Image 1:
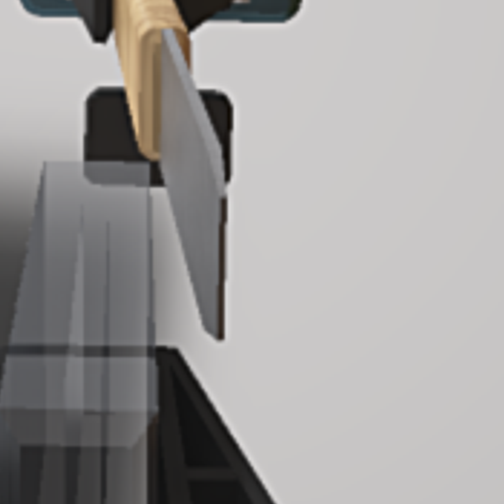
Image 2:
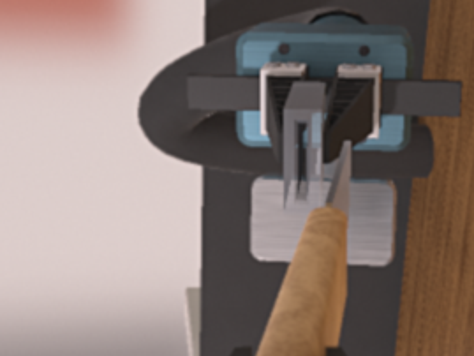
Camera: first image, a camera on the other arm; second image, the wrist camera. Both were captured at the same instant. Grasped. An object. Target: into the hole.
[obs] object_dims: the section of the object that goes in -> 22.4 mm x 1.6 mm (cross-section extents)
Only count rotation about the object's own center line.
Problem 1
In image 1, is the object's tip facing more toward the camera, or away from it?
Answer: toward
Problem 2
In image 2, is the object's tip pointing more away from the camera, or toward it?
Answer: away
